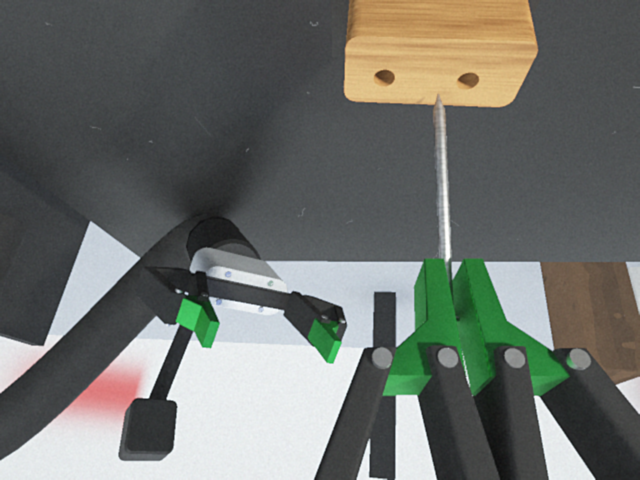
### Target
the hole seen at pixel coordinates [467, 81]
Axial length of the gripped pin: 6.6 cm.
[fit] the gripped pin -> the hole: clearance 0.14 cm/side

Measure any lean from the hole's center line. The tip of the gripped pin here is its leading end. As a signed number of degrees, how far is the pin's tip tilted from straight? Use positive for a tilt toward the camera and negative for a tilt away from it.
+25.7°
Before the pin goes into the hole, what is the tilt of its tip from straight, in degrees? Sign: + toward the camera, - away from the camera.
+25.7°
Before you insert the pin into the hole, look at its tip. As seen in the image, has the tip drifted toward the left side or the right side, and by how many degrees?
The right side, 1.7 degrees
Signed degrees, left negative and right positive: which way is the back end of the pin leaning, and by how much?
-1.7°
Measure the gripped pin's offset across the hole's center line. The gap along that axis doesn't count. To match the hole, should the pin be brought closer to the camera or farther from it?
Closer
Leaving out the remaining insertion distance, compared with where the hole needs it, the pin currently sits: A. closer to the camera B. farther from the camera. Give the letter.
B
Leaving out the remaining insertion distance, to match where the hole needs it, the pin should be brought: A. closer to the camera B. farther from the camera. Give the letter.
A
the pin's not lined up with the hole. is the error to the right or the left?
to the left
